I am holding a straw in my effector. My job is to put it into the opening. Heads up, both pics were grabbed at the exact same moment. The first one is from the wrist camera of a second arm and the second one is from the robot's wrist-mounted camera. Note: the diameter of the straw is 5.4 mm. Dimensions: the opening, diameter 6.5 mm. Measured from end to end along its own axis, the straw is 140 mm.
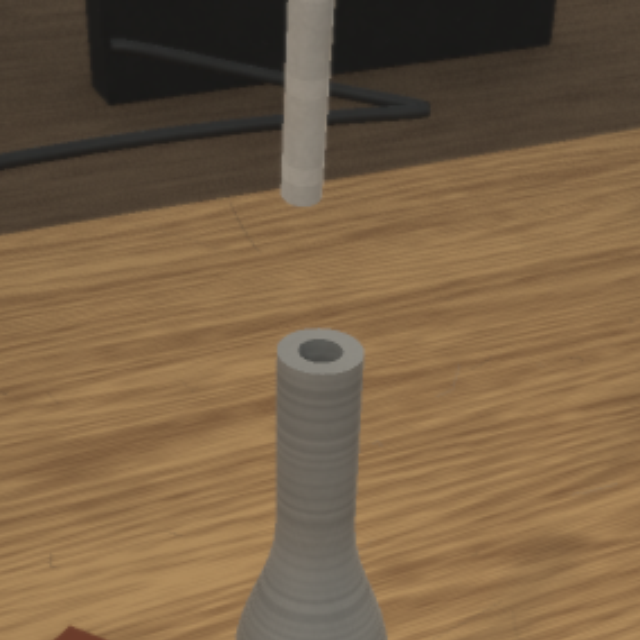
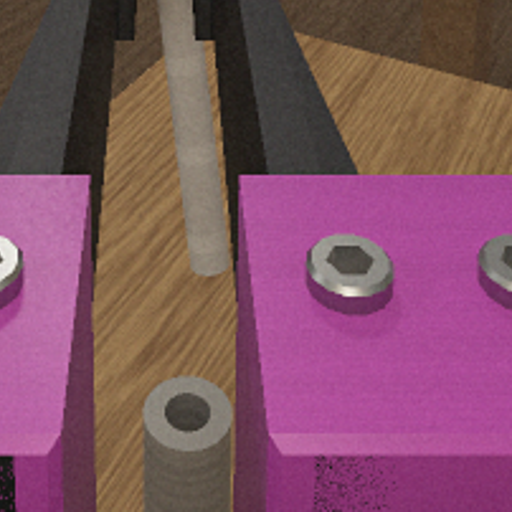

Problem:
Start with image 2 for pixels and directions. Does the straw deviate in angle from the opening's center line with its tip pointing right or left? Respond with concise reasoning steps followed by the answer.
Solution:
Tip at [210, 263]
30 mm back along its center line: [184, 51]
If it were straight, that would be at [212, 63]
The difference has a component of 28.3 px left
At about 7.59 px/mm, that's 28.3 / 7.59 = 3.7 mm
Its rear end leans asin(3.7 / 30) = 7° that way, so its tip points right
So: Right
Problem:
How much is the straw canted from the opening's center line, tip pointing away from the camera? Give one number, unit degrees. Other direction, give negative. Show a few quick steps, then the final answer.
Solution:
If it were straight, the straw would be seen about 51° from end-on
It's seen about 58° from end-on
Its rear end leans 58 - 51 = 7° away from the camera, so its tip points toward the camera
So: -7
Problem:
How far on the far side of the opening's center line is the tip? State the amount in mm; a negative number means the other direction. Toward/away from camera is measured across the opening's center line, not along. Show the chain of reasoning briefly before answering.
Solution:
Image 2: tip at [210, 263], opening at [187, 412]
Image 1: tip at [301, 194], opening at [320, 350]
Let g be the gap along the axis, d the offset away from image 2's camera, and s the offset to the right in image 2
s ≈ 2.9 mm
In image 2 it looks 17.1 mm out along the axis: 0.7 g + 0.71 d - 0.01 s = 17.1
In image 1 it looks 20.1 mm out along the axis: 0.86 g - 0.42 d + 0.29 s = 20.1
Solving: g = 23.1 mm, d = 1.4 mm
So: 1.4
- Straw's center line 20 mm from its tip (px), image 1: [308, 52]
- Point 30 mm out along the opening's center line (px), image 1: [326, 146]
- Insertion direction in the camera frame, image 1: [-0.07, 0.72, 0.69]
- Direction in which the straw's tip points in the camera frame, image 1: [-0.10, 0.59, 0.80]
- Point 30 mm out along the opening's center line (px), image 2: [188, 224]
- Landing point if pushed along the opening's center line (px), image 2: [208, 405]
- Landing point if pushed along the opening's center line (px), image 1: [298, 347]
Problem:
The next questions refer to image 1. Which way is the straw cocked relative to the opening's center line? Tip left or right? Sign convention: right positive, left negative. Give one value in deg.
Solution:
-2
